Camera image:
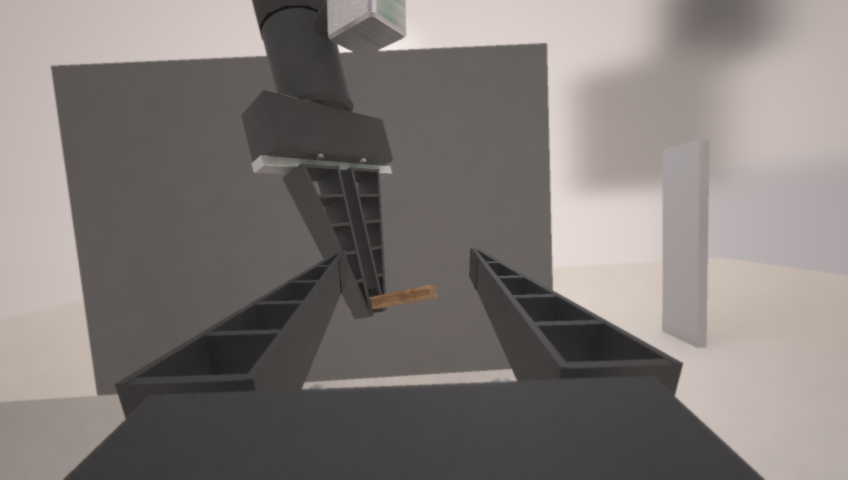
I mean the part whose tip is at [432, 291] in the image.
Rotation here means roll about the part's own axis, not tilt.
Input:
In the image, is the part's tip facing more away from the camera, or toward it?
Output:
Toward

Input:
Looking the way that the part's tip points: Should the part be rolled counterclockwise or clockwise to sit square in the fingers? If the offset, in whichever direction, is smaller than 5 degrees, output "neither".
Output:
Counterclockwise
